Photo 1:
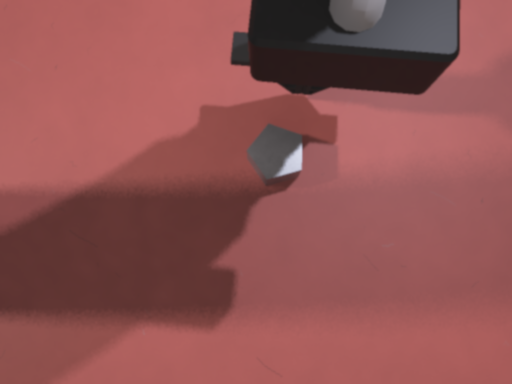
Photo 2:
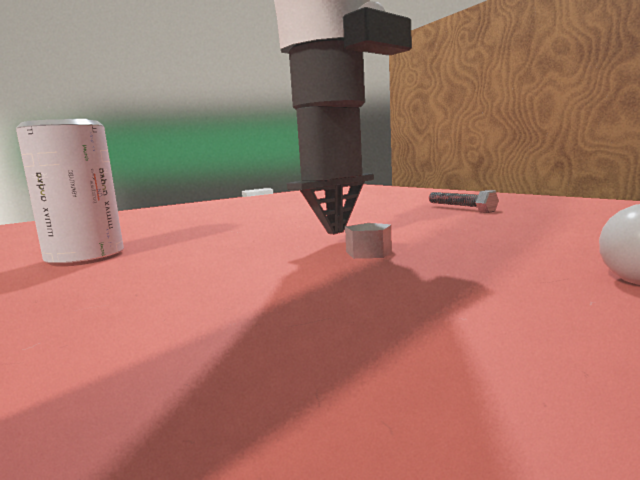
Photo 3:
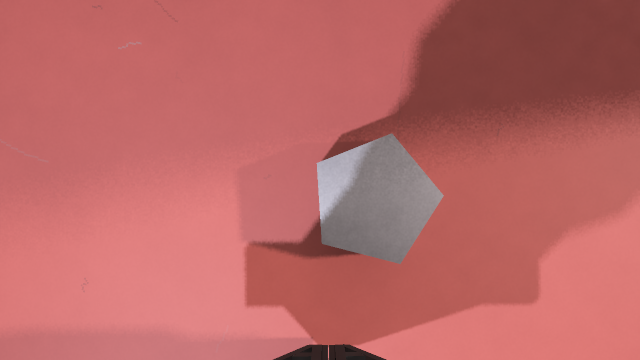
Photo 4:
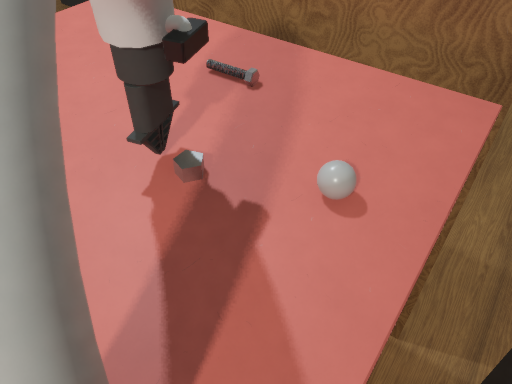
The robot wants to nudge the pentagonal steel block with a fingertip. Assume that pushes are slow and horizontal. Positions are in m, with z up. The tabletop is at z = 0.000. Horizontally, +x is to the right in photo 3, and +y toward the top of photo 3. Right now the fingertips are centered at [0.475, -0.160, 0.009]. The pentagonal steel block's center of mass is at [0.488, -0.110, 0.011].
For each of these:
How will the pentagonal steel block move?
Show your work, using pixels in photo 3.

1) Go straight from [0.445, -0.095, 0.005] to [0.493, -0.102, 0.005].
Center of mass: [371, 198]
Path: [238, 151] to [383, 172]
Looking along the push, its line passes 0.009 m left of the center of mass.
Pushing on the left turns it clockwise.
Answer: It slides, and turns clockwise by about 65° (seen from above).
